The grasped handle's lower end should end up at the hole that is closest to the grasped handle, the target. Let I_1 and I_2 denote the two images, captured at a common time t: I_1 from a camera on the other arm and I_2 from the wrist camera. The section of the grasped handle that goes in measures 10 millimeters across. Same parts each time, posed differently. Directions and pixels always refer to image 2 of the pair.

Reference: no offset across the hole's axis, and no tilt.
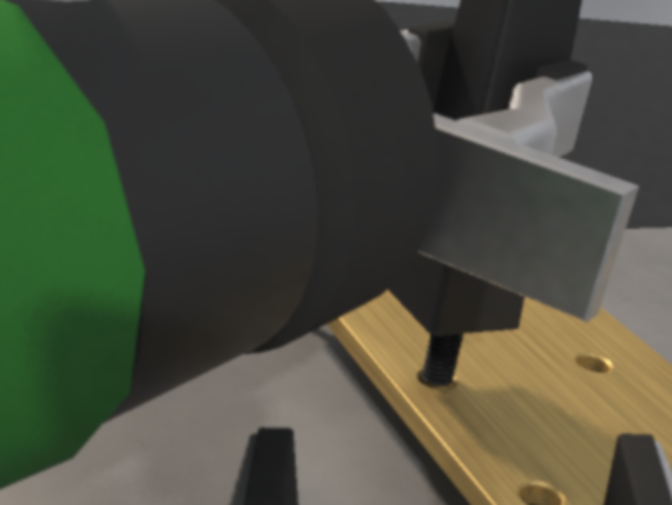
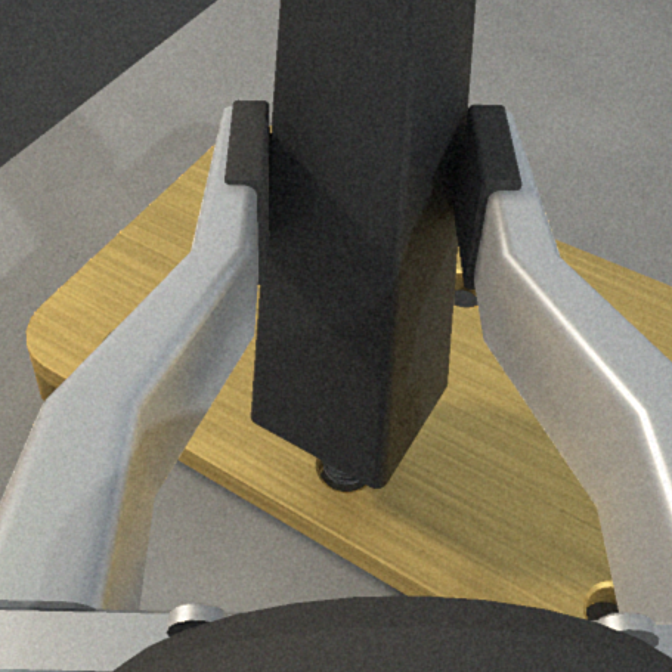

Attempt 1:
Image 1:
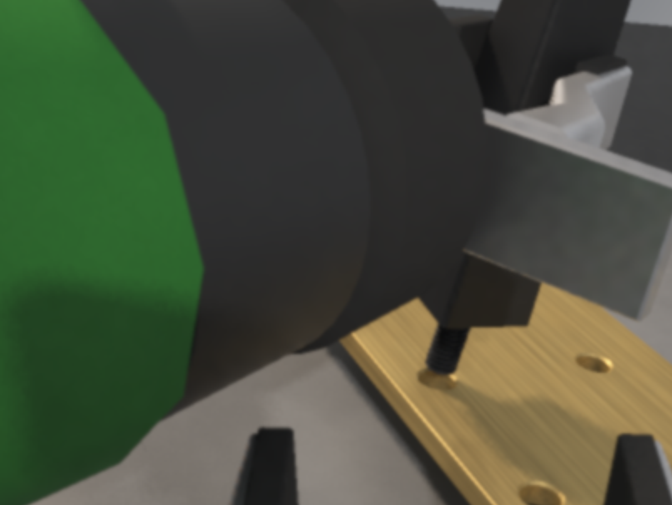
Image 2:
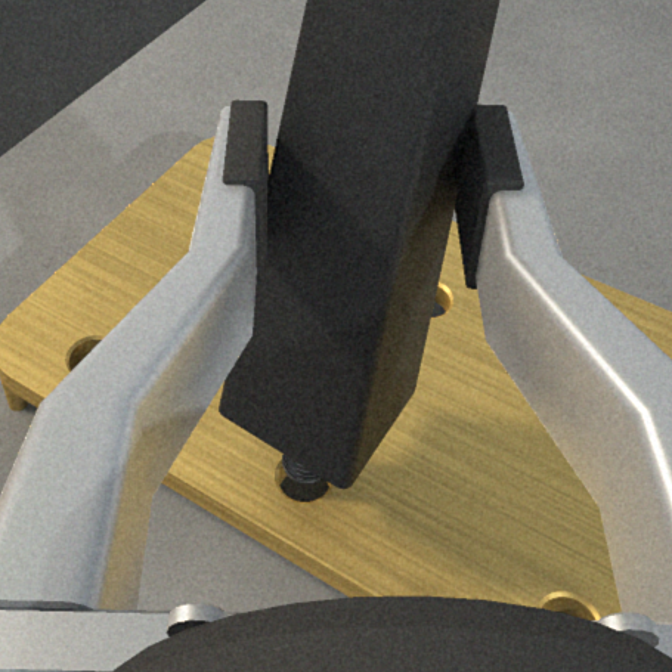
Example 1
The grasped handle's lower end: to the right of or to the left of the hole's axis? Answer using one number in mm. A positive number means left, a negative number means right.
0

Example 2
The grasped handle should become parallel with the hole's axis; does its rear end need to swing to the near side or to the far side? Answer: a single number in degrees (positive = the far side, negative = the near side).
0
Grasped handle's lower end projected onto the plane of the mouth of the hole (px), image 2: (304, 474)
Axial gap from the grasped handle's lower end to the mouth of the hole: 4 mm
